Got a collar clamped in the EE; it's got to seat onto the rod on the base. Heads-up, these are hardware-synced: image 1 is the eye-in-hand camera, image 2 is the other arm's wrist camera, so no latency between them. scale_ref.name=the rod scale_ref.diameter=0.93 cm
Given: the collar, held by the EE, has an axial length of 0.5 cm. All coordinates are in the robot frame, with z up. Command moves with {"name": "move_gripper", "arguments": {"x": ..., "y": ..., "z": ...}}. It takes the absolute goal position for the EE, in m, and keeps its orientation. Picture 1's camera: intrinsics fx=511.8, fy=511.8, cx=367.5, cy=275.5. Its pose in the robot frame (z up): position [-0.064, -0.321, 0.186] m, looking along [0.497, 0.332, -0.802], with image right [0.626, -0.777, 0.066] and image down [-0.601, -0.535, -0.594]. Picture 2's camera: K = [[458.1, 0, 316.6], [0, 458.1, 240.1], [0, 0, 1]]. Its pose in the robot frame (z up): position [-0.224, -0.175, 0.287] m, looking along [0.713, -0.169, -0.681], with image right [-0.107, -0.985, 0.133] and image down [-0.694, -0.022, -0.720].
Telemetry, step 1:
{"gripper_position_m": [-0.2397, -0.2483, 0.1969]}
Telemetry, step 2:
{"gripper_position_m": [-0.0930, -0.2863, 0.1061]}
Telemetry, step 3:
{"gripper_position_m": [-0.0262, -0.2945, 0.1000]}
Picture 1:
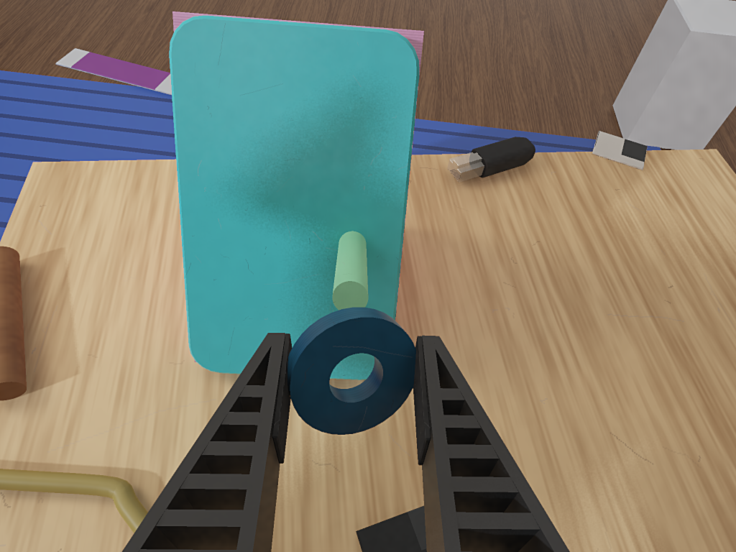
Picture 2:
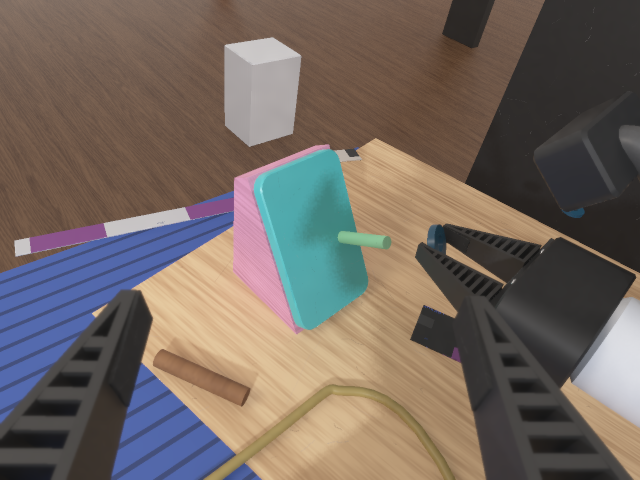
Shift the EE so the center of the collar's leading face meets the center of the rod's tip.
{"name": "move_gripper", "arguments": {"x": -0.0017, "y": -0.2754, "z": 0.0766}}
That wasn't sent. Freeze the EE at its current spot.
{"name": "move_gripper", "arguments": {"x": -0.0262, "y": -0.2945, "z": 0.1000}}
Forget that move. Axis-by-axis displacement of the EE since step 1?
[0.2135, -0.0462, -0.0969]
